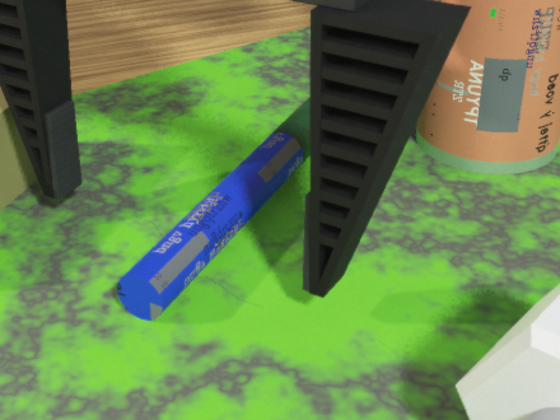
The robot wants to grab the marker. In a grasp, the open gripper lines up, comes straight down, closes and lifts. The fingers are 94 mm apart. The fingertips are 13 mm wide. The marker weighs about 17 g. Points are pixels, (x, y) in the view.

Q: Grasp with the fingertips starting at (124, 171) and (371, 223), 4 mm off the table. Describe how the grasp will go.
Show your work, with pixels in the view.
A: Way in: clear.
The fingers overlap it by 12 mm from their tips.
Width at the pads: 16 mm
Once gripped, the pads press on it head-on.
Weight: about 17 g
Center of mass: (247, 188), 1 mm horizontally from the middle of where it's gripped
The pads can hold that.
Answer: It's held firmly, and lifts cleanly.
